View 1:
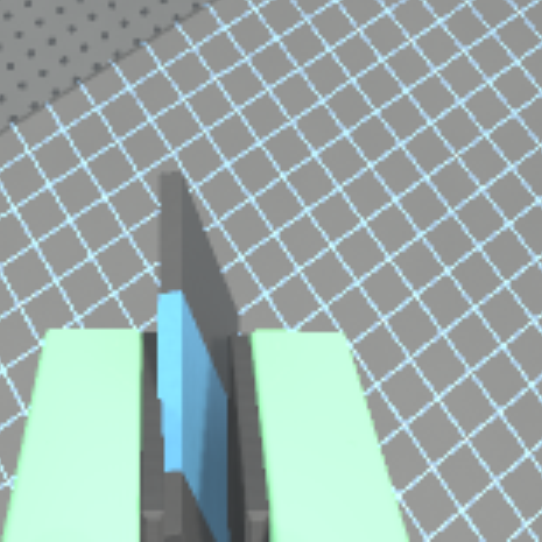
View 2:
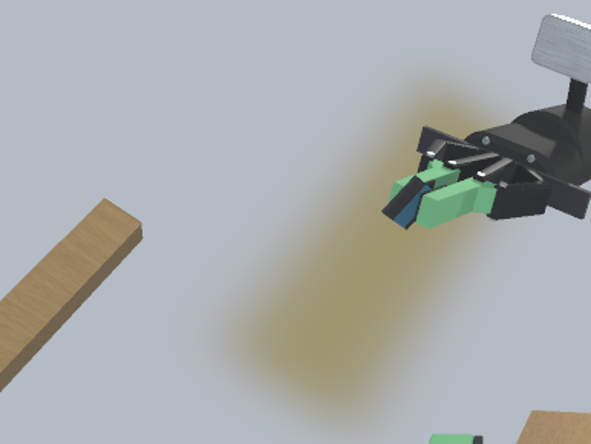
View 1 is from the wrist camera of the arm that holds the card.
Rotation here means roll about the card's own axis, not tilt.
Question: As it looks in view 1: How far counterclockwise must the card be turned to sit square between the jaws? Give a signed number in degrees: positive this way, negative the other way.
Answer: -16.2

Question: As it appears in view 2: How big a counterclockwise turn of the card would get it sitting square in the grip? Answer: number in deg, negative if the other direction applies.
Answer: 16.2

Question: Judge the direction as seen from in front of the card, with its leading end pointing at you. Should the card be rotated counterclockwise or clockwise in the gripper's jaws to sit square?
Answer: Counterclockwise

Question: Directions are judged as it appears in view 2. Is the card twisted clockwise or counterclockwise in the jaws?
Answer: Clockwise
